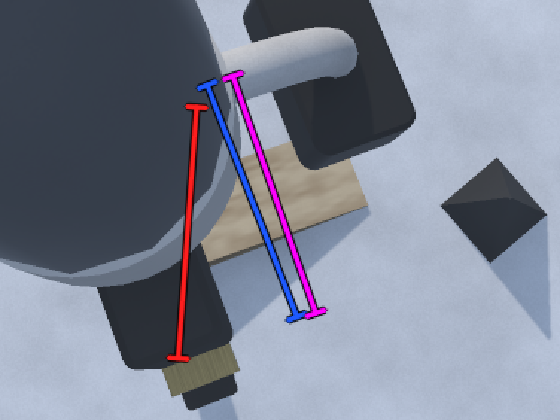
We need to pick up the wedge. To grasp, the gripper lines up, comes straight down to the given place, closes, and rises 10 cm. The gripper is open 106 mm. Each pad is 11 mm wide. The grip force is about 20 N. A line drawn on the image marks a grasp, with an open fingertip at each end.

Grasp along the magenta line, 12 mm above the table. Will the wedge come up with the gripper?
Yes
